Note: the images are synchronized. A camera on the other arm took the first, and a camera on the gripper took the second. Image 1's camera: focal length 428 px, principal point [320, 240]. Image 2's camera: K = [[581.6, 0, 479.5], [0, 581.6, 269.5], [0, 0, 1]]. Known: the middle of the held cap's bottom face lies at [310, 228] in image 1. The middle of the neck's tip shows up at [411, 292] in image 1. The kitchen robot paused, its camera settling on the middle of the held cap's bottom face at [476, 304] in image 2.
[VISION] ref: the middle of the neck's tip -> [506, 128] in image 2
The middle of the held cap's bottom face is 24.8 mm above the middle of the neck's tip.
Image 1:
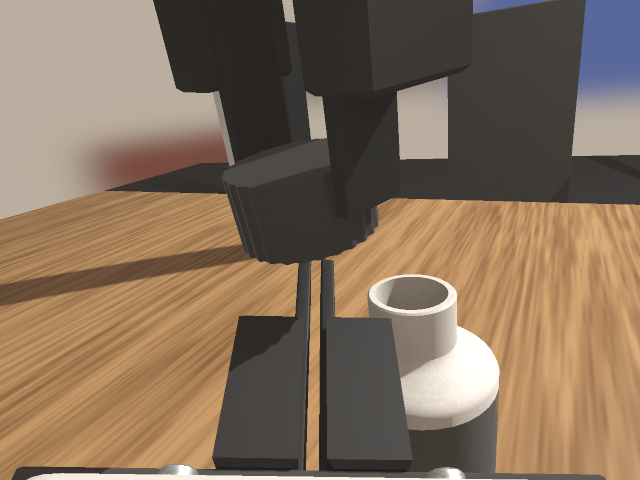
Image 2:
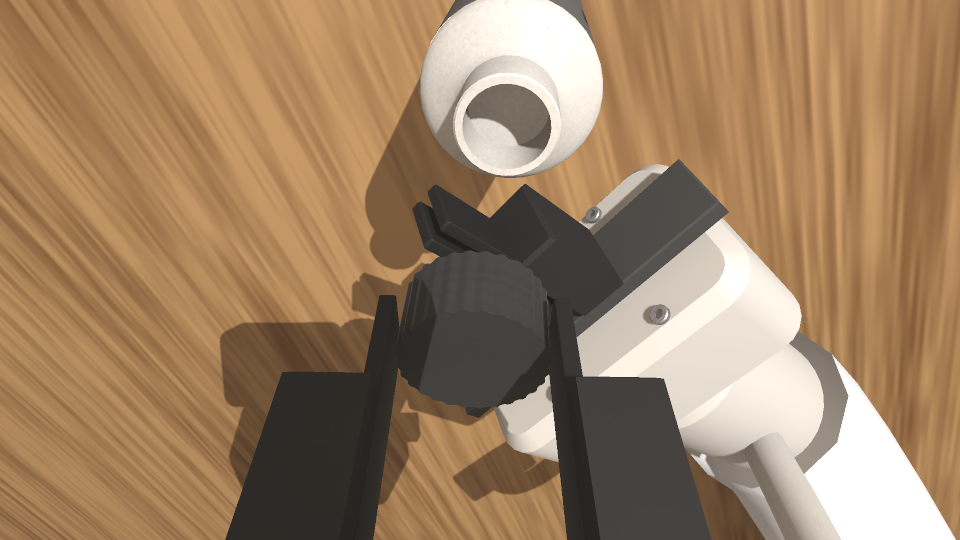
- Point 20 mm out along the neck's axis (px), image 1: [408, 218]
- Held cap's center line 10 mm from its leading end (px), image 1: [300, 183]
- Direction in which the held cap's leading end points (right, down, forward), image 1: [0.19, 0.88, 0.44]
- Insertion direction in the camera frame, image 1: [0.11, 0.94, 0.34]
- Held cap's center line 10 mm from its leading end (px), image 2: [474, 342]
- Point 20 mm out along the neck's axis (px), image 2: [502, 169]
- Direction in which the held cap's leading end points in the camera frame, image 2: [0.05, -0.68, 0.73]
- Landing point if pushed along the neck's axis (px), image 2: [485, 238]
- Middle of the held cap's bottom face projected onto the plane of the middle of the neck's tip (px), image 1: [322, 332]
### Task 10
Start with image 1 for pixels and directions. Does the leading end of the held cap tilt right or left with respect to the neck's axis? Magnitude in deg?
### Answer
4° right
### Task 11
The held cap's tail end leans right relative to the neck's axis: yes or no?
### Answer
No
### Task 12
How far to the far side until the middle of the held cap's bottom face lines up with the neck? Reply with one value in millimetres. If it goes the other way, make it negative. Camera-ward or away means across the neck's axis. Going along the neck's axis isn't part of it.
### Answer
16.8
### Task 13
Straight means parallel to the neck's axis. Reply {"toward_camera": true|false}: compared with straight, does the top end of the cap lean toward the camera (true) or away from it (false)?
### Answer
{"toward_camera": true}
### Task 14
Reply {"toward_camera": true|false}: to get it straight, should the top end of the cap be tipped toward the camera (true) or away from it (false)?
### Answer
{"toward_camera": false}
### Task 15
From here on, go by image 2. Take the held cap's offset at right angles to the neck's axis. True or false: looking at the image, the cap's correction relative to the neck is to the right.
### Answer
True
